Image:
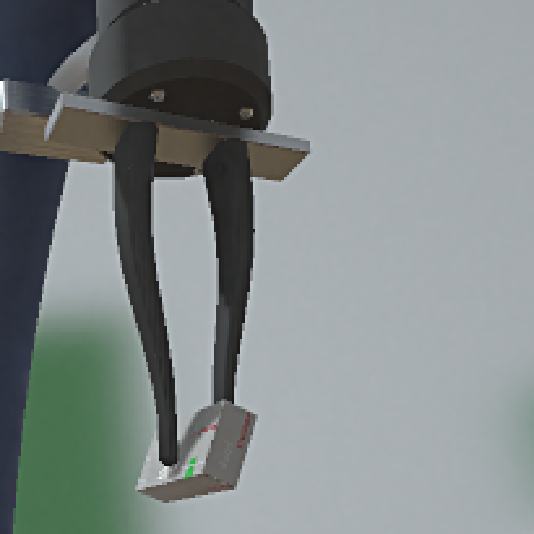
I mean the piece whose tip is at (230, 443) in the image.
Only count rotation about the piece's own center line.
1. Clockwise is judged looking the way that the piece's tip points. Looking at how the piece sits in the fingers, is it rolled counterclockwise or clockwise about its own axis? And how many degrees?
20° counterclockwise
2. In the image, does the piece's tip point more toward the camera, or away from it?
toward
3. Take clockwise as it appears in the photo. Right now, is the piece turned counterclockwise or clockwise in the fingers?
clockwise
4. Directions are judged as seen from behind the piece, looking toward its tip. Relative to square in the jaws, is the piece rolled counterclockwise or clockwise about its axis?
counterclockwise
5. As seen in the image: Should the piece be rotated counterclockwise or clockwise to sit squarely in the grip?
counterclockwise
